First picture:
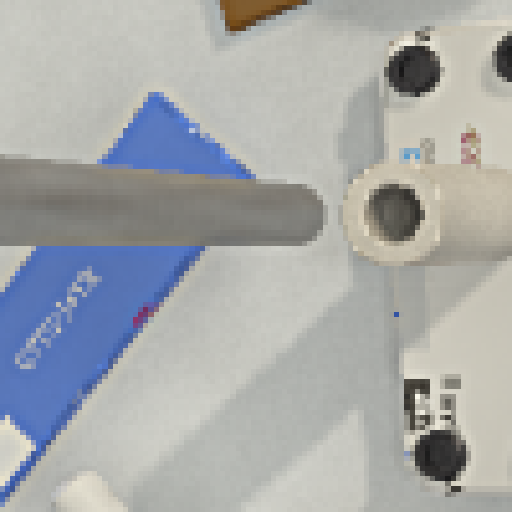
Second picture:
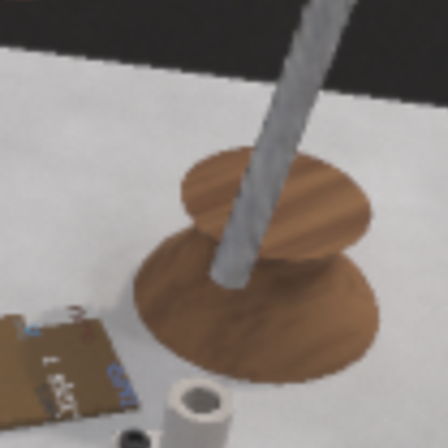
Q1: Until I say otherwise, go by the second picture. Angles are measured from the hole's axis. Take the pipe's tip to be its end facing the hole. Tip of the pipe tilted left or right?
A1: Left

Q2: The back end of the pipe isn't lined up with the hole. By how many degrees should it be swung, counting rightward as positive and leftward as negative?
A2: -8°

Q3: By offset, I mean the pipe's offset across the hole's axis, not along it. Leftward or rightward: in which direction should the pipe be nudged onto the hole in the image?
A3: Leftward

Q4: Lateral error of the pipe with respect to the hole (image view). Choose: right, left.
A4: Right

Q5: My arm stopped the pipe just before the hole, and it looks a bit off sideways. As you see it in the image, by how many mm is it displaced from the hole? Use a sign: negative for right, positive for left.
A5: -0.9 mm

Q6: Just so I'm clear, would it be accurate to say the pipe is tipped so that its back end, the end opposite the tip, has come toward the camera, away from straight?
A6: No

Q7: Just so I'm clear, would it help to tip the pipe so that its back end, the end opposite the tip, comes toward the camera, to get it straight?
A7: Yes
